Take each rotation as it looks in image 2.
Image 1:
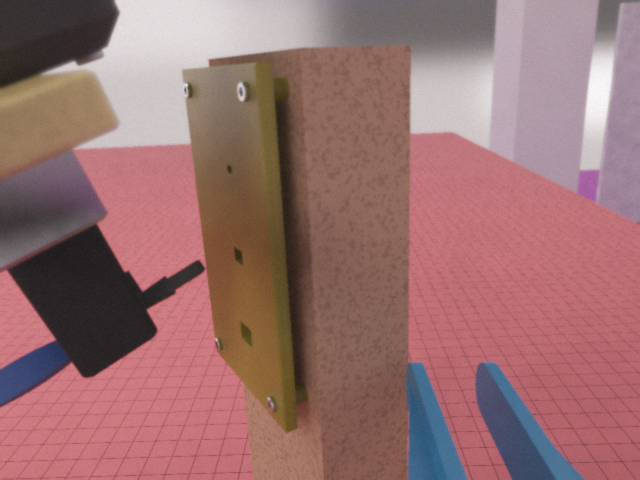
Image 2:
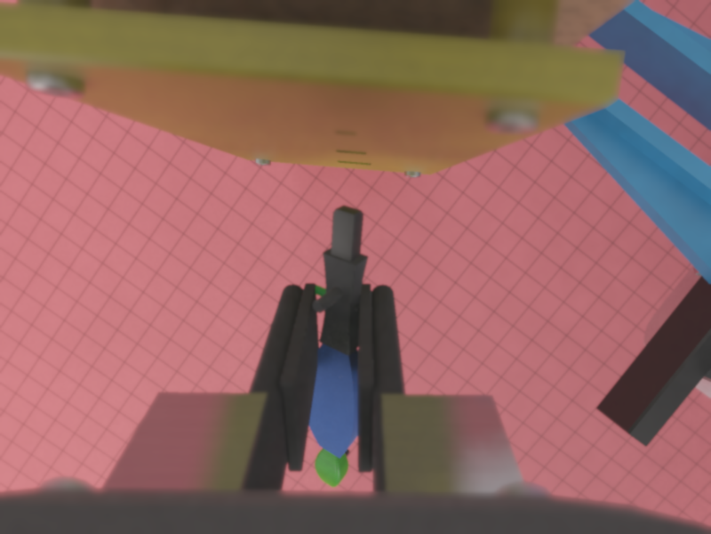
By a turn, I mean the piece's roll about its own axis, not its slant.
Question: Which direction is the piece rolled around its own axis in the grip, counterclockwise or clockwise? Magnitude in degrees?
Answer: clockwise, 32°
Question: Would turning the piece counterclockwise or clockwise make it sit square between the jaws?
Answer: counterclockwise
